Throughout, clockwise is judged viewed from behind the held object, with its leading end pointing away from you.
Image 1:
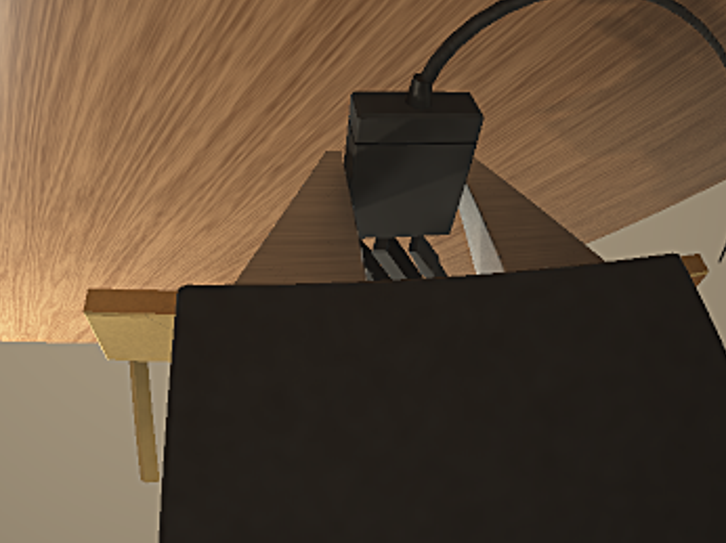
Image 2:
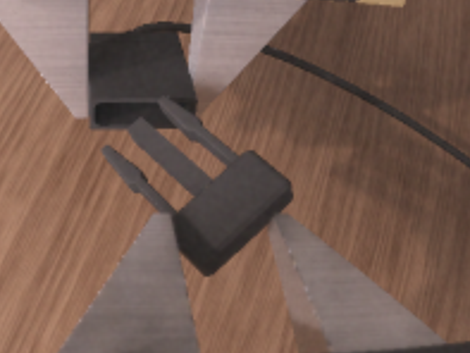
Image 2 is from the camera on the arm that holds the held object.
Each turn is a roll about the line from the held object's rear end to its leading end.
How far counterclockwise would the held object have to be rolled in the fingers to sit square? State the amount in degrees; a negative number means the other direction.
-27
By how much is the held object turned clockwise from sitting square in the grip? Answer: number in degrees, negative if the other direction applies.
-27
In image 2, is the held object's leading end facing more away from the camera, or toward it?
away
